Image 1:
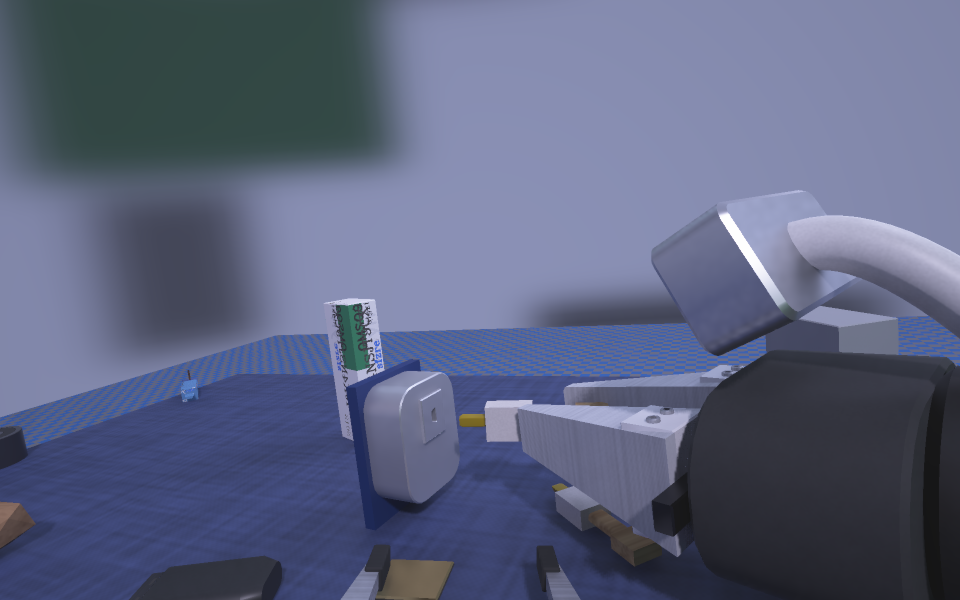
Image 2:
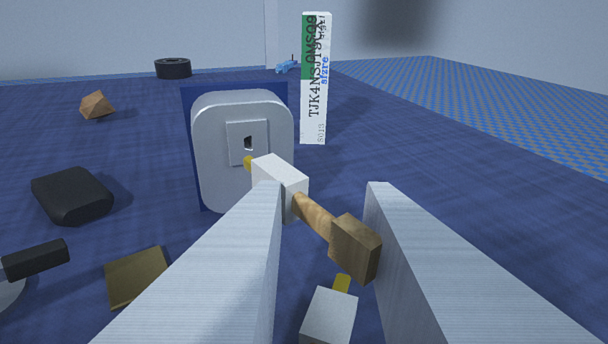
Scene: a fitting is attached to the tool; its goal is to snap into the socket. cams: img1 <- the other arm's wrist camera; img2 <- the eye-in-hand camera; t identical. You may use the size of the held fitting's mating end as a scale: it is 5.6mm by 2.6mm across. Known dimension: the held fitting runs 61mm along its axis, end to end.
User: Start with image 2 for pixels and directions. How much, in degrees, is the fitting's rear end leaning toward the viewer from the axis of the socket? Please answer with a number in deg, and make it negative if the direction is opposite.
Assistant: -8
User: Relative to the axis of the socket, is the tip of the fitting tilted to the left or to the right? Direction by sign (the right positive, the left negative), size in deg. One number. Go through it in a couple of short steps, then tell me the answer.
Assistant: Tip at (245, 161)
50 mm back along its center line: (342, 238)
If it were straight, that would be at (278, 255)
The difference has a component of 68.2 px to the right
At about 4.04 px/mm, that's 68.2 / 4.04 = 16.9 mm
Its rear end leans asin(16.9 / 50) = 20° that way, so its tip points to the left
Answer: -20
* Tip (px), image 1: (459, 421)
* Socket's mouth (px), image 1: (434, 415)
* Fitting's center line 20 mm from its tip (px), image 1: (507, 420)
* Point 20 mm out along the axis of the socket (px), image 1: (473, 418)
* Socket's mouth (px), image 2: (248, 143)
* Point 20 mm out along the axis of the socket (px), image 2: (257, 165)
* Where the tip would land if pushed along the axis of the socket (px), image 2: (239, 144)
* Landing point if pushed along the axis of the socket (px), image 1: (429, 418)
